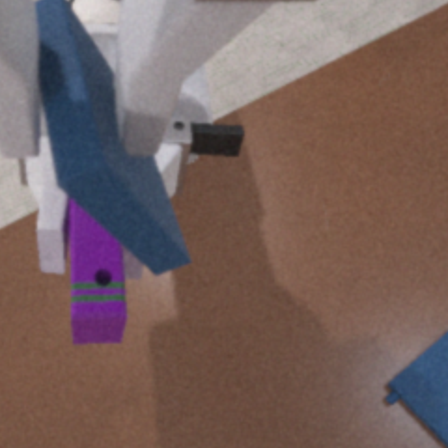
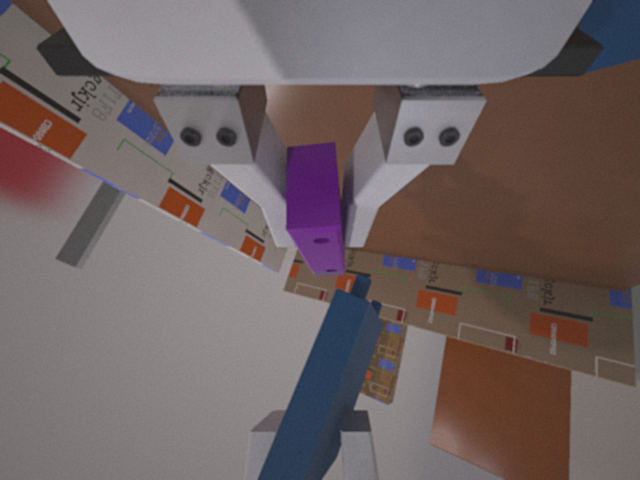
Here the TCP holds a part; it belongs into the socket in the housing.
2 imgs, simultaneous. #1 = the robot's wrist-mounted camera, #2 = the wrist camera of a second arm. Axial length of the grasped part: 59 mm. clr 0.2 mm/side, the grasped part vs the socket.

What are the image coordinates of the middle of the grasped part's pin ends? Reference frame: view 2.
(372, 291)

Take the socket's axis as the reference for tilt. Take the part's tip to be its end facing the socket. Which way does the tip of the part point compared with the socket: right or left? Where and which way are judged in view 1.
Right

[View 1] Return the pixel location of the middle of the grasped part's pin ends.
(154, 195)

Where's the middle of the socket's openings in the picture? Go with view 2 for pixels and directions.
(327, 258)

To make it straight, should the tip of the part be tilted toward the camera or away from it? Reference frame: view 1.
The tip should be tilted 6.0° toward the camera.

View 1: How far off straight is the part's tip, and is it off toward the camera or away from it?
6.0°, away from the camera

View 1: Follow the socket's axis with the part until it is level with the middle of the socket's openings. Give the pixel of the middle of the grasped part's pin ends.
(150, 215)

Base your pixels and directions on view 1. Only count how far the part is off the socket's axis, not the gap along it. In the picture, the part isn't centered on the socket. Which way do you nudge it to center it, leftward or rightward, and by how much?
Leftward, 15 mm

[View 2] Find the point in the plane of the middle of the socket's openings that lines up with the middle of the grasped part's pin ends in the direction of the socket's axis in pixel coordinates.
(368, 256)

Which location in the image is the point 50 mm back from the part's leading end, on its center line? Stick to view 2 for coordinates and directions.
(314, 444)

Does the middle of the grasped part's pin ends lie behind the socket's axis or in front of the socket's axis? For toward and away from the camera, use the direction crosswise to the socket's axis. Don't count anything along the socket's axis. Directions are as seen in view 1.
behind

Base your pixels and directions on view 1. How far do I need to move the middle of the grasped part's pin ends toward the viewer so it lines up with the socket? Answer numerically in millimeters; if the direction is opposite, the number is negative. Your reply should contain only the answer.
3

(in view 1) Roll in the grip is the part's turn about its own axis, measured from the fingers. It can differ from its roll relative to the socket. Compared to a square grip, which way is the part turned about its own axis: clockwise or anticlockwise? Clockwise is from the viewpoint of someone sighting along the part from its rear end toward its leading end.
anticlockwise

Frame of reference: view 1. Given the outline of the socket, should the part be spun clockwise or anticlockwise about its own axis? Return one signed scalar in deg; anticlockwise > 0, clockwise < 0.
-10.4

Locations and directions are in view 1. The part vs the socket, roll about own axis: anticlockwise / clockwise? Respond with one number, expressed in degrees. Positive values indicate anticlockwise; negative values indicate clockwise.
10.4

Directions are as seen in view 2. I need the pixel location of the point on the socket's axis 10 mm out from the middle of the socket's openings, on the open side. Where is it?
(328, 285)

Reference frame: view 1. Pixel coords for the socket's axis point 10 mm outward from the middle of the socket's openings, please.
(101, 200)

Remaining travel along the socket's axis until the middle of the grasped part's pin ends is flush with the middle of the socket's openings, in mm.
13 mm

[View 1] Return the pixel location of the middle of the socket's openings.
(100, 215)
